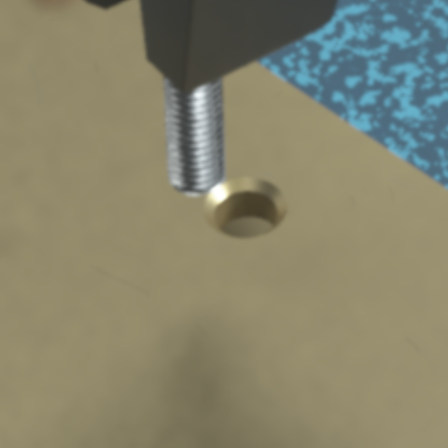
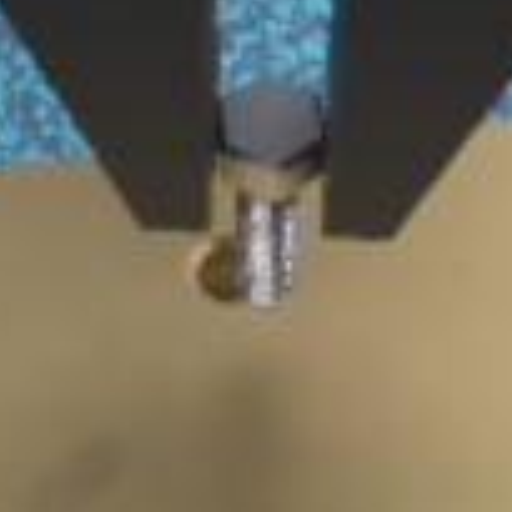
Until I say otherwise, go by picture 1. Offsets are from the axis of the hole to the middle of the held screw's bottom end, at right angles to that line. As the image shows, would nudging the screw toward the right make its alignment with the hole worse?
No
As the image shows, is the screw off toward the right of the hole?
No
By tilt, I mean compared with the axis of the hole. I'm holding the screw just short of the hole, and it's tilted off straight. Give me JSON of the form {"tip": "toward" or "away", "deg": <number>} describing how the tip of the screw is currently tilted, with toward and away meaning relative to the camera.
{"tip": "toward", "deg": 2}
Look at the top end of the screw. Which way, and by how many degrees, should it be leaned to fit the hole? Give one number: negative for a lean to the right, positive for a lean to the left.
+2°
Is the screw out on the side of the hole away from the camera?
No
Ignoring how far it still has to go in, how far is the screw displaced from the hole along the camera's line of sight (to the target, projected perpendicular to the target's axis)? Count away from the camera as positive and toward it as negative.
-6.6 mm
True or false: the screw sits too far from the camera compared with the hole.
False
